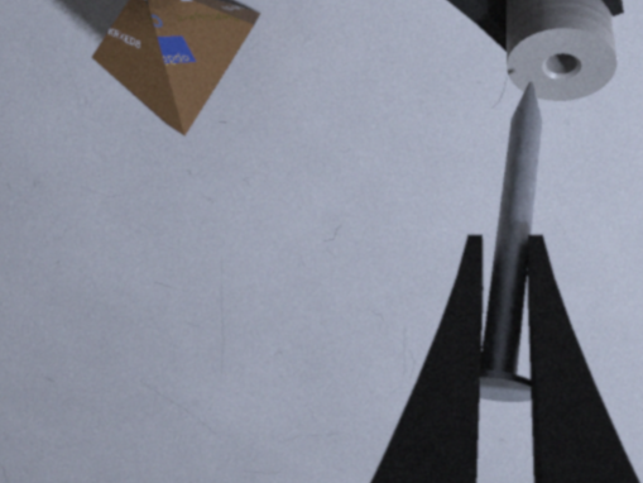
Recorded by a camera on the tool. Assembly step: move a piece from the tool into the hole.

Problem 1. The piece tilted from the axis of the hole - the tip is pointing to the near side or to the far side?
near side

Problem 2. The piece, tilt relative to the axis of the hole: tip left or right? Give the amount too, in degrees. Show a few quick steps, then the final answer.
Tip at (531, 82)
50 mm back along its center line: (499, 360)
If it were straight, that would be at (538, 353)
The difference has a component of 40.0 px left
At about 6.96 px/mm, that's 40.0 / 6.96 = 5.7 mm
Its back end leans asin(5.7 / 50) = 7° that way, so its tip points right
So: 7° right

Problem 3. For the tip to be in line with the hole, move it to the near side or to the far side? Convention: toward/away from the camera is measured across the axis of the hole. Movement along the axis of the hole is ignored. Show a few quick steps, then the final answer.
Tip at (531, 82), hole at (561, 66)
Gap along the axis ≈ 4.4 mm
Pushed straight in, it lands at (530, 64)
Its miss has a component of 3.3 px to the near side
Scale that way ≈ 3.56 px/mm
Offset = 3.3 / 3.56 = 0.9 mm
So: far side

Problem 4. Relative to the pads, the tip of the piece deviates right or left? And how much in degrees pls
6° right
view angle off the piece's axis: 54°
